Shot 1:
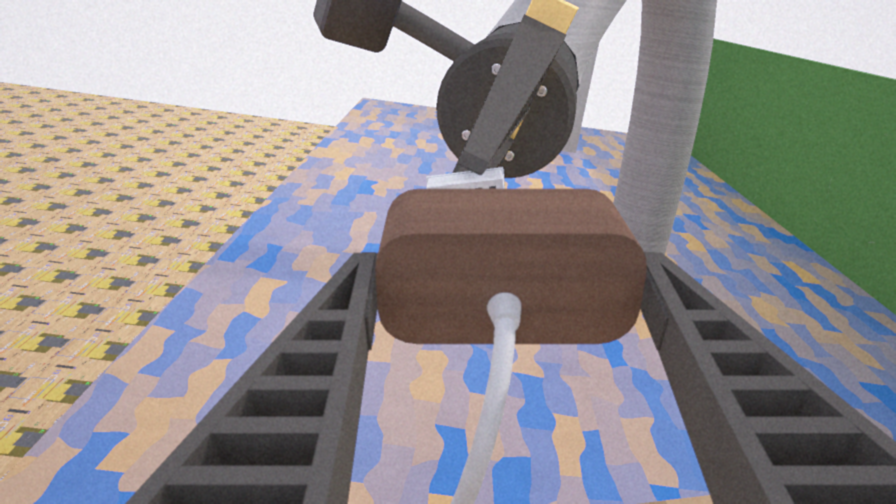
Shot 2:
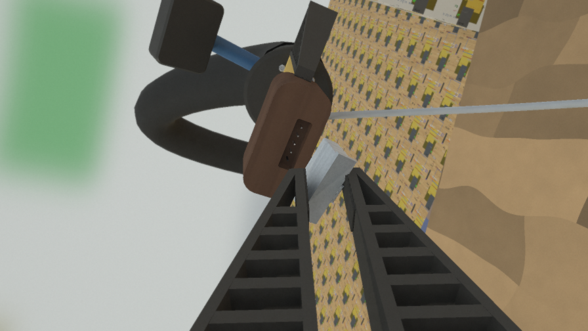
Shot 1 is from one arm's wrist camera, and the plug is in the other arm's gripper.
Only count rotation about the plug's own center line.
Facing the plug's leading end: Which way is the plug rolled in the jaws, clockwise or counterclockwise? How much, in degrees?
counterclockwise, 30.6°
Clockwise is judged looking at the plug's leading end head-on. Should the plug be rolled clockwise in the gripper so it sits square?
yes
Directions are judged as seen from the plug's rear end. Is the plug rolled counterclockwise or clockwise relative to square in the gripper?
clockwise
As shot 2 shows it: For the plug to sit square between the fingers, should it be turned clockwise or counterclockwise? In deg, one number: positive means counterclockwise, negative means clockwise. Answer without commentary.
30.6
